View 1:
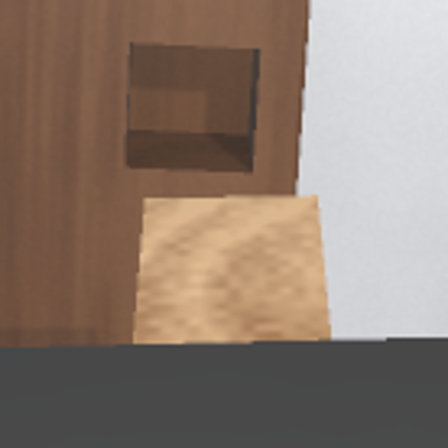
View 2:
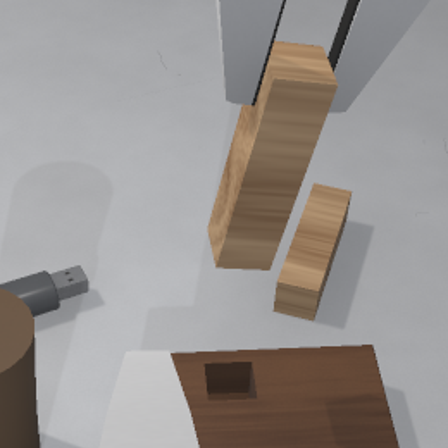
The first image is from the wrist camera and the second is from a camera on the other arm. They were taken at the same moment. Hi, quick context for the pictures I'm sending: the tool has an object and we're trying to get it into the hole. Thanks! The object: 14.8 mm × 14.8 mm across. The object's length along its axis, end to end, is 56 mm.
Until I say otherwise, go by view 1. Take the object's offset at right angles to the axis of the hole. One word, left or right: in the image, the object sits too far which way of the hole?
right

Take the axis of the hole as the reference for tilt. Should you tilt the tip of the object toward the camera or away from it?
away

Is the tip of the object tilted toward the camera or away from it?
toward

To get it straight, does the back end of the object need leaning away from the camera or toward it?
Toward the camera

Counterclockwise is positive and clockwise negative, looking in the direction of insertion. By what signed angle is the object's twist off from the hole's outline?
+4°
